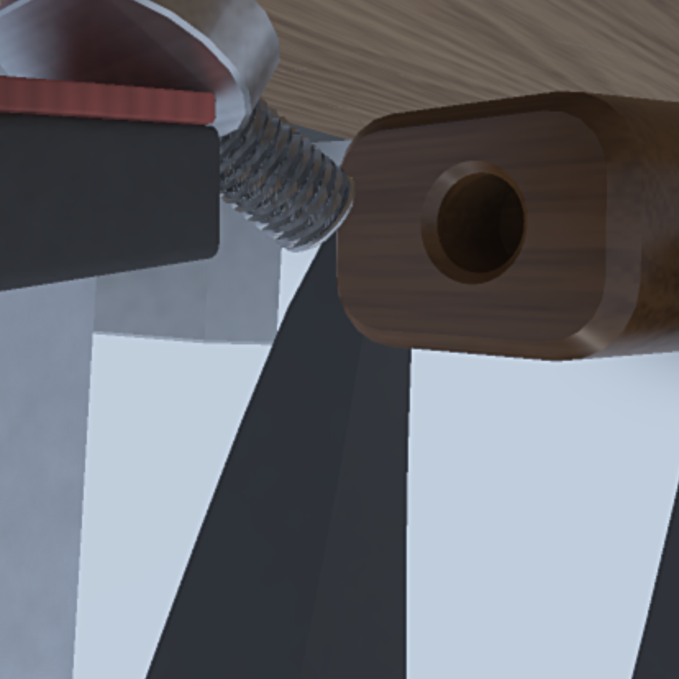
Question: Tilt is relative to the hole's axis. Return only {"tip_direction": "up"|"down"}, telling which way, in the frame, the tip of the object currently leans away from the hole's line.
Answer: {"tip_direction": "down"}

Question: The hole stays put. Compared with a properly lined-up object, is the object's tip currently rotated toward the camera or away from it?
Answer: The tip is rotated 8° toward the camera.

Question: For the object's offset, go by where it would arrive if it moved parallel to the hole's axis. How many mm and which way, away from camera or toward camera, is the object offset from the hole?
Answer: 3.5 mm away from the camera.

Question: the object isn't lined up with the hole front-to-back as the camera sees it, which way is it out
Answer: back, away from the camera

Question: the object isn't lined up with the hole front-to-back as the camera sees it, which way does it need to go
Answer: forward, toward the camera
